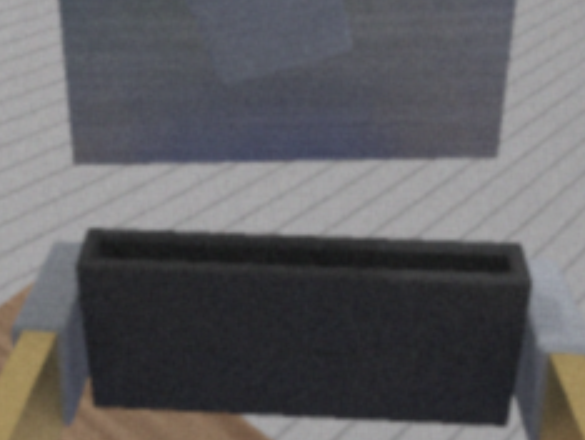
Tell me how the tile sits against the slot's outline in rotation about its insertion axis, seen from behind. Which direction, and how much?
Counterclockwise, 5 degrees
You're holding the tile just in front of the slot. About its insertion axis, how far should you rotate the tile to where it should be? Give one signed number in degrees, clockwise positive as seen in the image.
+5°
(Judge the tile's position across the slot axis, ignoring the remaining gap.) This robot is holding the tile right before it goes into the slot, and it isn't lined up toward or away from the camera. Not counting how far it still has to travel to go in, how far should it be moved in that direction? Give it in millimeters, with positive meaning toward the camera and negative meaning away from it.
+2 mm
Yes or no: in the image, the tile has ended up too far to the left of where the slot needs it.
Yes
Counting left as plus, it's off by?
2 mm
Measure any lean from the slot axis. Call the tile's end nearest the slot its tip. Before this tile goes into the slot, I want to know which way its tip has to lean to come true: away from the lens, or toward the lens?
Away from the lens
